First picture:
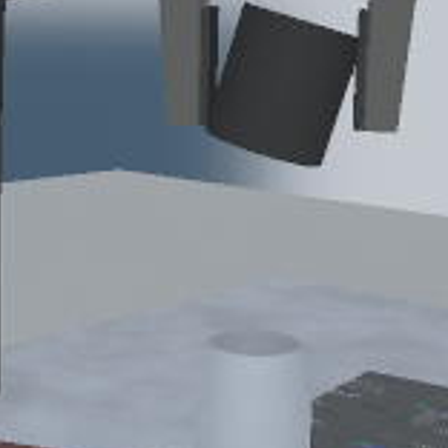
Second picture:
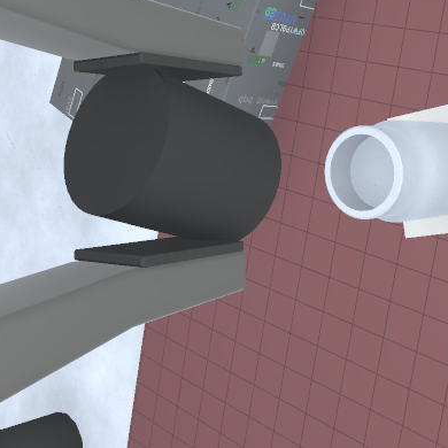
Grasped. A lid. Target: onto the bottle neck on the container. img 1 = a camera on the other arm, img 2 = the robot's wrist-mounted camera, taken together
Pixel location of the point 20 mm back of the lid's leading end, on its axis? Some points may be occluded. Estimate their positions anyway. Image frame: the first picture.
(289, 64)

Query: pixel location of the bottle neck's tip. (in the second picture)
(361, 172)

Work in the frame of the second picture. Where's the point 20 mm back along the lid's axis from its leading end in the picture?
(156, 152)

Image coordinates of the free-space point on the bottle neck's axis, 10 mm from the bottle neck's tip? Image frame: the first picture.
(256, 301)

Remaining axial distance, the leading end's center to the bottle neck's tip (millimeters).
46.0 mm

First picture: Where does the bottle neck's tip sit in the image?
(255, 342)

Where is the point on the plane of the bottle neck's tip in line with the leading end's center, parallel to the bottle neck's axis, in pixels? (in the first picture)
(255, 339)

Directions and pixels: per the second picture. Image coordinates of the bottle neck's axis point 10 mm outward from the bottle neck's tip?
(338, 173)

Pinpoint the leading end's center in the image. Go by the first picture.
(262, 147)

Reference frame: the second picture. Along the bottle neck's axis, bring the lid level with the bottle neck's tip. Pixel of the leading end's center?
(354, 172)

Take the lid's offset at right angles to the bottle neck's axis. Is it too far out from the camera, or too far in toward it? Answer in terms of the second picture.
Too far out from the camera, 2.1 mm.

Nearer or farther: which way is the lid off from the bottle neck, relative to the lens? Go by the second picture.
Farther

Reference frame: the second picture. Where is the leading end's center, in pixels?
(229, 178)

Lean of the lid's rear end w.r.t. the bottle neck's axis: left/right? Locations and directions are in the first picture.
Right
